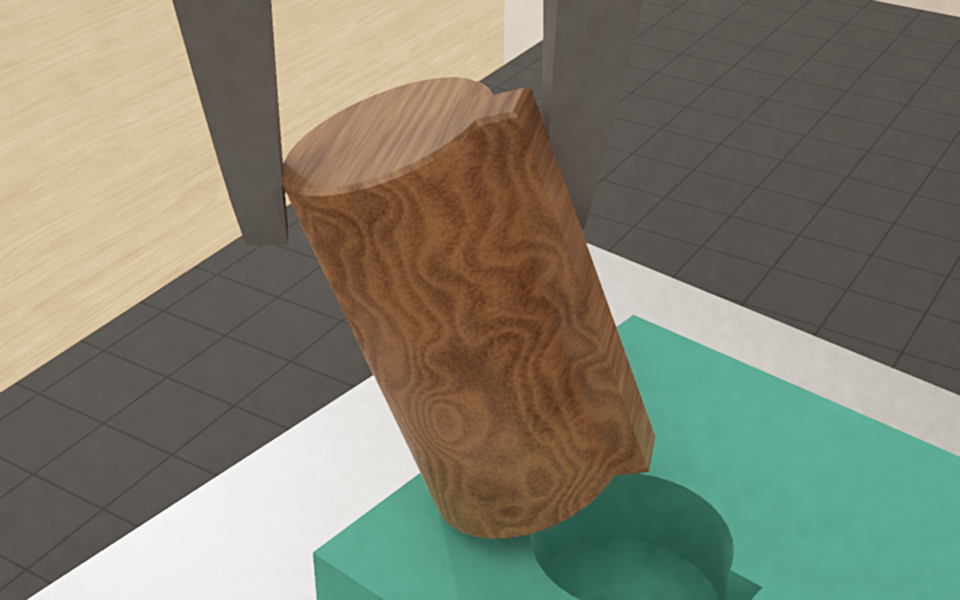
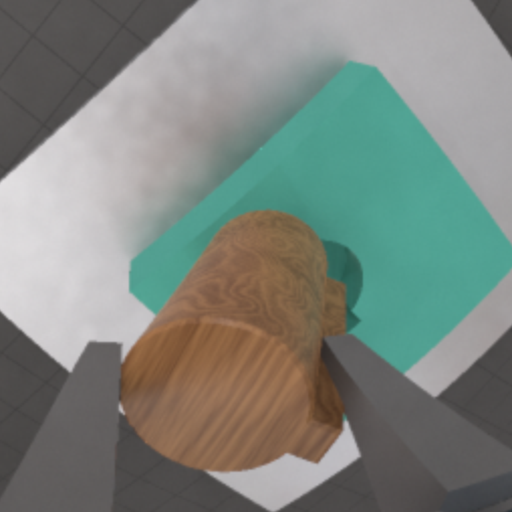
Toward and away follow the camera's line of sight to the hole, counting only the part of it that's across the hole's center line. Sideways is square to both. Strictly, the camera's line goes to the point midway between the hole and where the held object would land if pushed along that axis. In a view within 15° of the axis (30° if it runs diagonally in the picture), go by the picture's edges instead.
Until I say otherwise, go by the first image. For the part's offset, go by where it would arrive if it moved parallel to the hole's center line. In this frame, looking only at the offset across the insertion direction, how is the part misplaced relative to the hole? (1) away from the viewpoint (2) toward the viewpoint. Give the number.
1

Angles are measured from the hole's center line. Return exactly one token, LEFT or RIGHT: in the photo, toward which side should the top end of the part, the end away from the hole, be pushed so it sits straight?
RIGHT

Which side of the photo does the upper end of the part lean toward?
The left.

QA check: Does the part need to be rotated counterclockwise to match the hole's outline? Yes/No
No

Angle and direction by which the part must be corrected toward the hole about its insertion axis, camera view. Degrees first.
26° clockwise

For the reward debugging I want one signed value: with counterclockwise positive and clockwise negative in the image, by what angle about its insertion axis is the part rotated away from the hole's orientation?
26°

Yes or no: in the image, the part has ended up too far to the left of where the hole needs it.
Yes

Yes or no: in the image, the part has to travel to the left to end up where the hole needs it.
No

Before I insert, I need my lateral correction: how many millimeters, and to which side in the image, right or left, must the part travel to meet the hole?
20.6 mm, right
